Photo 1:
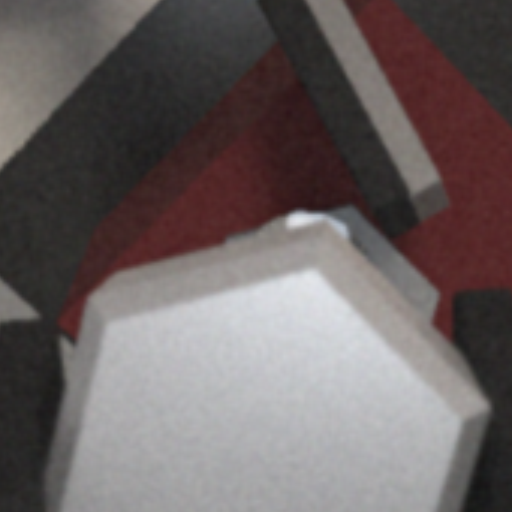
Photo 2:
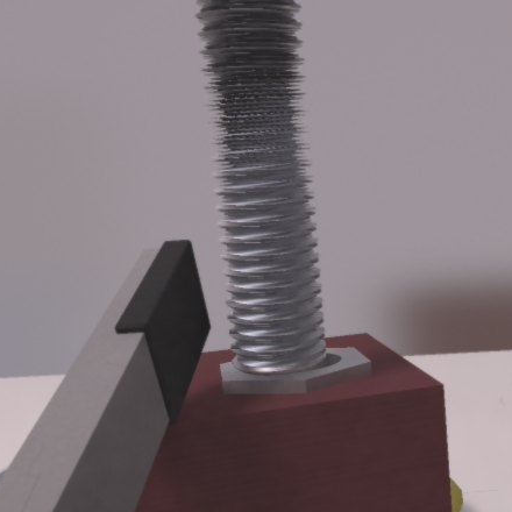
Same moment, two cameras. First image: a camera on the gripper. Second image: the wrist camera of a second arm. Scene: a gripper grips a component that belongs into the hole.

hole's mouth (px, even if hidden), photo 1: x=317, y=327
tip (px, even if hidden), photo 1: x=304, y=283
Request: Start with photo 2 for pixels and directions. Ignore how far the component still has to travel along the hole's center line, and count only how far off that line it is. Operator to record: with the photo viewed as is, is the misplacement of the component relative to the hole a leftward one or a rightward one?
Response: Leftward
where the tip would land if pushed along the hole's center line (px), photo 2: x=281, y=370
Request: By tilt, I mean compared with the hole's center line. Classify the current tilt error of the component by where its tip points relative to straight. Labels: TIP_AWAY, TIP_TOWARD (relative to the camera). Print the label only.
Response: TIP_AWAY
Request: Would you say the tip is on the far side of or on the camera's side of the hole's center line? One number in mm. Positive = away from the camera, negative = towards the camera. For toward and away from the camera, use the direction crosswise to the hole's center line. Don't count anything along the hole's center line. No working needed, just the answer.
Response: -6
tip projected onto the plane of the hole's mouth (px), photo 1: x=303, y=280
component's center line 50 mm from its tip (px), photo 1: x=289, y=344
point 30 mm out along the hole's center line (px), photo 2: x=281, y=226
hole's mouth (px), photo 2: x=293, y=362
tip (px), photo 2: x=280, y=360
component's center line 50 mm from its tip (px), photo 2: x=258, y=115
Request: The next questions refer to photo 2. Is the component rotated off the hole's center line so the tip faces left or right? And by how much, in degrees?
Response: left, 0.2°
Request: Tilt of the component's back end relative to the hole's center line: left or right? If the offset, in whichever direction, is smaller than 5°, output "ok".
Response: ok
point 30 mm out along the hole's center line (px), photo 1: x=330, y=386
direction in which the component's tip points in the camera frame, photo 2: [0.04, 0.97, 0.23]
